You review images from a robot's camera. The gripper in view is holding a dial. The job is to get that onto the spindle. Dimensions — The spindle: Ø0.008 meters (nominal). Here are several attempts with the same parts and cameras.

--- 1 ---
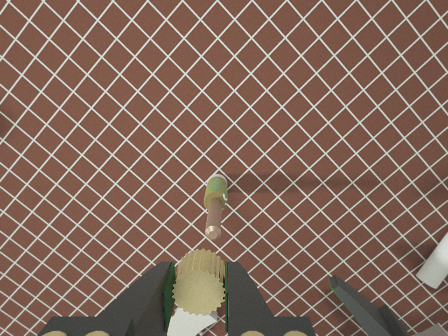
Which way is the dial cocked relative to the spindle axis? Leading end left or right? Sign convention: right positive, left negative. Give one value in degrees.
0.0

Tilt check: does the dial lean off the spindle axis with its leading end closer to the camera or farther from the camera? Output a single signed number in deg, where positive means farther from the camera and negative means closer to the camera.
0.0

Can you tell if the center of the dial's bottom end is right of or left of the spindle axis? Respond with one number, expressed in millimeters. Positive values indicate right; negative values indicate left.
-3

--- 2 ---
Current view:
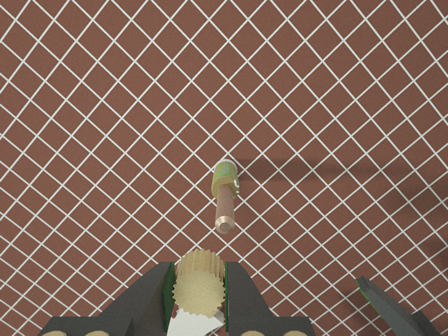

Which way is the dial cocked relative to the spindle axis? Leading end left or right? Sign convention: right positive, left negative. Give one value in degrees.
-1.9

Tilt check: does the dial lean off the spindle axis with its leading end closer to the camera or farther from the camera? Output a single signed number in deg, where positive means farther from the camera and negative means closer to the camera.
1.2

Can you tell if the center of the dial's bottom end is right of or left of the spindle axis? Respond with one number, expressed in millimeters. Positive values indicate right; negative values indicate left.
-8

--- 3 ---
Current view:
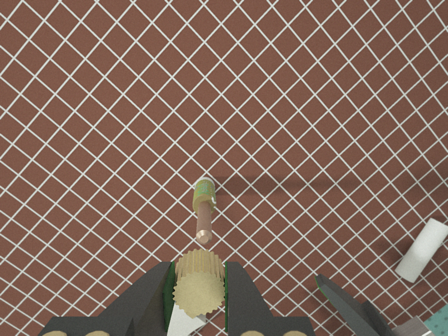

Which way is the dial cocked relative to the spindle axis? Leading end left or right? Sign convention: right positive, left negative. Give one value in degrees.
-1.4

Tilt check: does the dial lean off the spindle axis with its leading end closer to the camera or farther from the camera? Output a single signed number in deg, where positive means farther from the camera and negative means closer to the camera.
-2.1

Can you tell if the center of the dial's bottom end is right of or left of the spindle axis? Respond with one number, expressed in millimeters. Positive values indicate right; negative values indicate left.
-2

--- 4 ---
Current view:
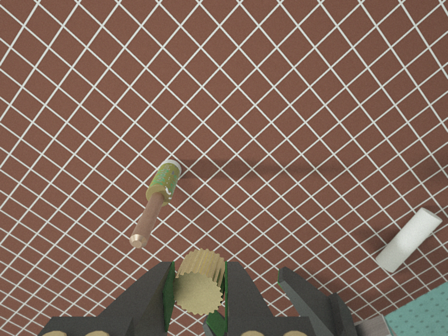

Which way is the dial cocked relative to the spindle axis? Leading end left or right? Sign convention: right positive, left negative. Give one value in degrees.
11.1

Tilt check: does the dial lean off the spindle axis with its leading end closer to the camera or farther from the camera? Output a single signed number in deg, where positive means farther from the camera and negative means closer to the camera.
2.8

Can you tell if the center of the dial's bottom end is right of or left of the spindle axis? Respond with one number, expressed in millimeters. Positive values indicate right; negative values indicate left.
31

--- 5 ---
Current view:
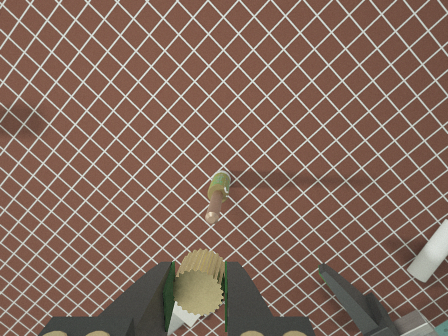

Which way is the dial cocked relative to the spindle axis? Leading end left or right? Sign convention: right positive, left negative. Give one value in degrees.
3.9

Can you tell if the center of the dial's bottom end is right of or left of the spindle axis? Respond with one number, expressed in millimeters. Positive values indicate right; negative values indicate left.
2

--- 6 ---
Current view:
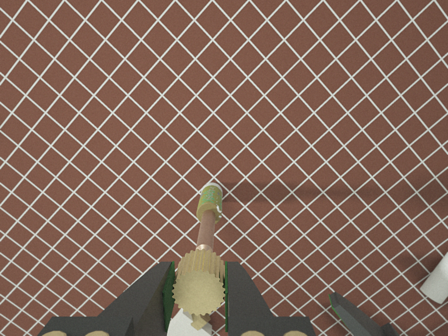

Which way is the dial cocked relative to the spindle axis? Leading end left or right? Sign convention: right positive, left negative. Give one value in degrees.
0.0

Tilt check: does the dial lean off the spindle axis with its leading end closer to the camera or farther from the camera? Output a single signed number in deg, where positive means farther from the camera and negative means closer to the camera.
0.0

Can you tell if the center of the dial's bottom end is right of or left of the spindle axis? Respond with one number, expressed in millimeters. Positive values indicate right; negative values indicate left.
0

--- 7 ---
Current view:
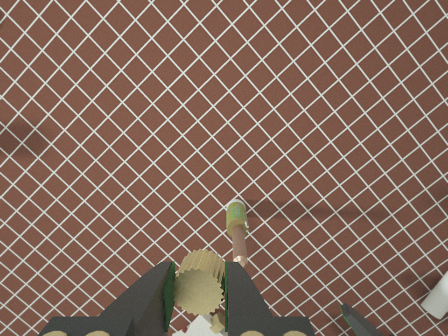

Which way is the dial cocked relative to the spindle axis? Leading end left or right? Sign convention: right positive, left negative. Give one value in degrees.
6.3

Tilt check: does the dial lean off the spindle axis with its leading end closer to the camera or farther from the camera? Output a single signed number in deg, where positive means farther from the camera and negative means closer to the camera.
0.1

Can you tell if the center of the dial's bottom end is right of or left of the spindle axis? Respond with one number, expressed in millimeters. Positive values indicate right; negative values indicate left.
-17

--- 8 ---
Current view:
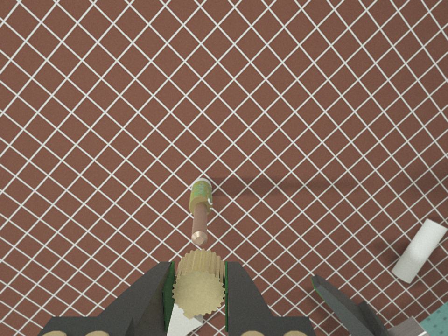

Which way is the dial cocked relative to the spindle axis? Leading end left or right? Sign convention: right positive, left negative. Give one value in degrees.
3.9

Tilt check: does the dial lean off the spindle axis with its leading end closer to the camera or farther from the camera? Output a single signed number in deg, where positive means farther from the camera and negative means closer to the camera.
-0.2

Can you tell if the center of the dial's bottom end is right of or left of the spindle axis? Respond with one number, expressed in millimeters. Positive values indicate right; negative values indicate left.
2
